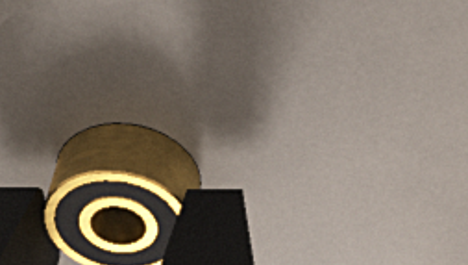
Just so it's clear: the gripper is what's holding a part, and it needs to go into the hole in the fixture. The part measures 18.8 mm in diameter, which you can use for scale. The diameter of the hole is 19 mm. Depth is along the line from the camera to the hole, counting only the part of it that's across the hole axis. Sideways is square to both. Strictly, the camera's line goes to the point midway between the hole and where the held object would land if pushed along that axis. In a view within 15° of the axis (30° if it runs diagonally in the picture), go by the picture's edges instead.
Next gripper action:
It's lined up and straight, so slide it straight in.

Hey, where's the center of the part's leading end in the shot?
(129, 178)

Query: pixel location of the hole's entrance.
(129, 177)

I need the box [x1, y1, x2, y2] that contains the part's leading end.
[56, 124, 199, 227]

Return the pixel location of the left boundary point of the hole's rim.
(56, 161)

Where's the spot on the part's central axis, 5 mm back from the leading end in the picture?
(123, 203)

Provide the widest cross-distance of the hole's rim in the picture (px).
147

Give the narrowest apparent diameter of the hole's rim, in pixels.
102

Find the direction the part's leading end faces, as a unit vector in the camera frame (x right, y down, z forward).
[-0.07, -0.69, 0.72]

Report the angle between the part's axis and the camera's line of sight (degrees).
43

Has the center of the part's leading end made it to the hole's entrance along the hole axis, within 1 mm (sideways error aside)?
Yes

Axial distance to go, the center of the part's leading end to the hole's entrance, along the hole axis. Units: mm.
0 mm

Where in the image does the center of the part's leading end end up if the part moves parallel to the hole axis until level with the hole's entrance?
(129, 177)
